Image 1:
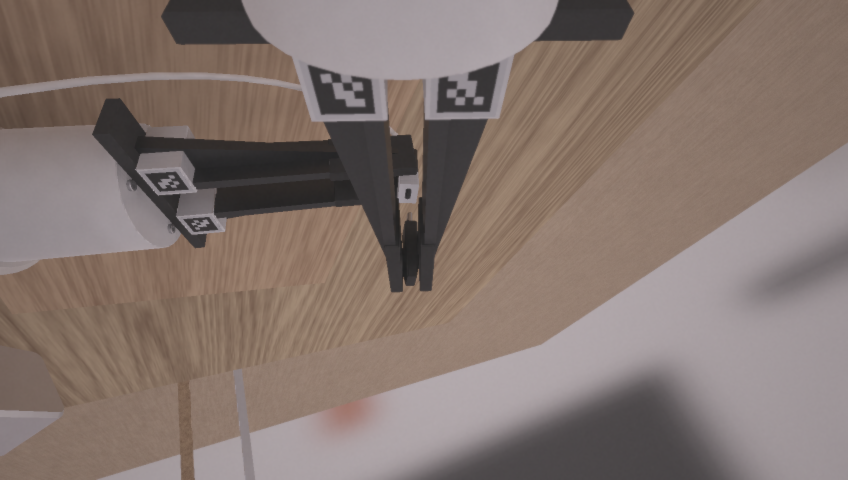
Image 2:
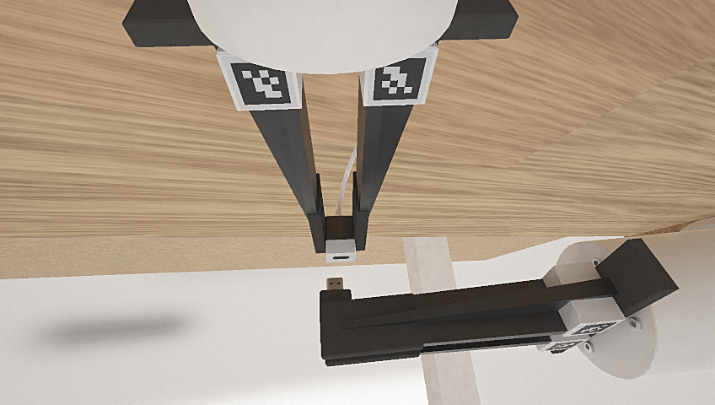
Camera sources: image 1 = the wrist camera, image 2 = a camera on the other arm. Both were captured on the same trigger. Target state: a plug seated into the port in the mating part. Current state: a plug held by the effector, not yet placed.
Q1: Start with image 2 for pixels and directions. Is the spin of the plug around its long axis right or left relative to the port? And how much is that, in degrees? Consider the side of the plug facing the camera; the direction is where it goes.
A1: Right, 1°
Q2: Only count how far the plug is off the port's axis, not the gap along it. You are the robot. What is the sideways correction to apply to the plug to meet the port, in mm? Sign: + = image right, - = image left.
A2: +4 mm
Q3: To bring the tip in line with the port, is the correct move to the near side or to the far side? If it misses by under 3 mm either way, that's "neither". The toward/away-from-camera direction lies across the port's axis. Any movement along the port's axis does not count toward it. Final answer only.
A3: neither
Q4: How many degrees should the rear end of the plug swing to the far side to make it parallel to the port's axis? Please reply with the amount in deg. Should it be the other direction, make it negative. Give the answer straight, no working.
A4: 0
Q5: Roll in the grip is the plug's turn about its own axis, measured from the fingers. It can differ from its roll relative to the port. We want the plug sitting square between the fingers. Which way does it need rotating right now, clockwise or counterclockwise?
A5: It needs rotating counterclockwise, by 7°.
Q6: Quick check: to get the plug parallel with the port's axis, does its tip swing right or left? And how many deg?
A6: 0°
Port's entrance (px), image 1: (408, 193)
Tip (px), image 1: (409, 216)
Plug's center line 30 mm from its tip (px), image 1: (410, 270)
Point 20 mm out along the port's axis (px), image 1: (409, 227)
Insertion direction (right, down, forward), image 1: [-0.05, -0.86, 0.51]
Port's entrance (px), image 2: (341, 257)
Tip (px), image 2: (334, 278)
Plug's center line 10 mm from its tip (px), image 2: (335, 297)
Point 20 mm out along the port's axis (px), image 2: (343, 294)
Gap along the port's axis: 11 mm
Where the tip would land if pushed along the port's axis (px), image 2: (333, 258)
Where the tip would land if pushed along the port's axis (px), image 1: (408, 198)
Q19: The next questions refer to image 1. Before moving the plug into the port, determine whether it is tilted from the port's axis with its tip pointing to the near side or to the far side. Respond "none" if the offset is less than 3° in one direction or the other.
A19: none
